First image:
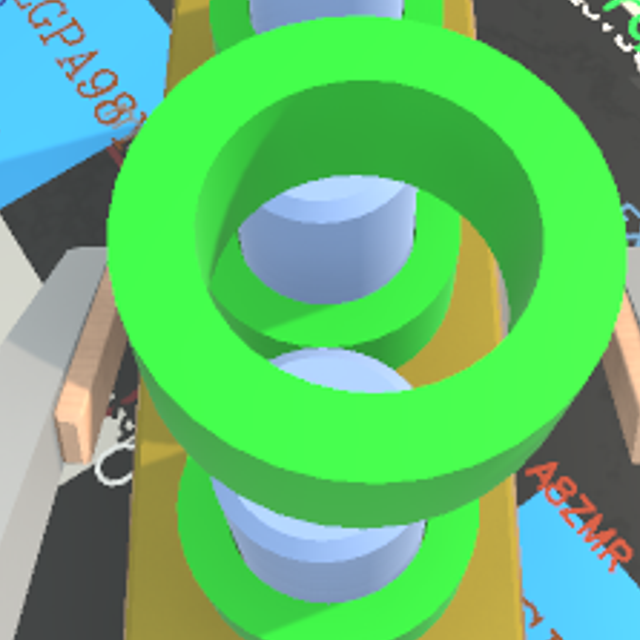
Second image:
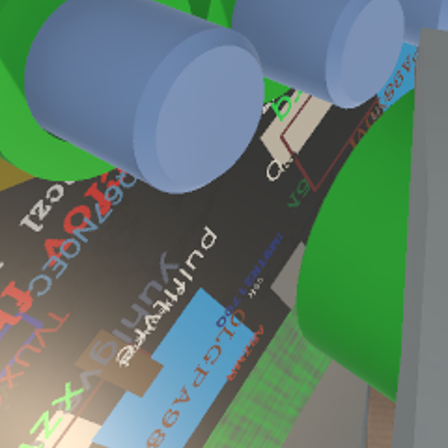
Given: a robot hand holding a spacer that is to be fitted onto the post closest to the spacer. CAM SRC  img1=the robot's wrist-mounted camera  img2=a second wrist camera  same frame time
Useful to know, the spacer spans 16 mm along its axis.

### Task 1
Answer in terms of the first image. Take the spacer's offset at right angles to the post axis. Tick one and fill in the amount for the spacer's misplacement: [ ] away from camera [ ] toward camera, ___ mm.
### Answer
Away from camera, 2.4 mm
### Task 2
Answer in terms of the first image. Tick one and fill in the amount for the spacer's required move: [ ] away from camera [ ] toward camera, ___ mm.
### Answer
Toward camera, 2.4 mm
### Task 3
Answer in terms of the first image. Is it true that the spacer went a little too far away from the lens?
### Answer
Yes
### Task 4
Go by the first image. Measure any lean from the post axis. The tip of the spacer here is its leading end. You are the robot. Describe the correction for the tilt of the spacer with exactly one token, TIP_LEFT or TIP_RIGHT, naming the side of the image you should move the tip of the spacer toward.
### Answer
TIP_RIGHT
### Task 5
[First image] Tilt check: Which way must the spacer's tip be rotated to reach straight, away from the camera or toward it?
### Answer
The tip must be rotated 2.7° toward the camera.
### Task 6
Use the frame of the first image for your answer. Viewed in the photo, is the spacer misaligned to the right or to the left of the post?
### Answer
Right
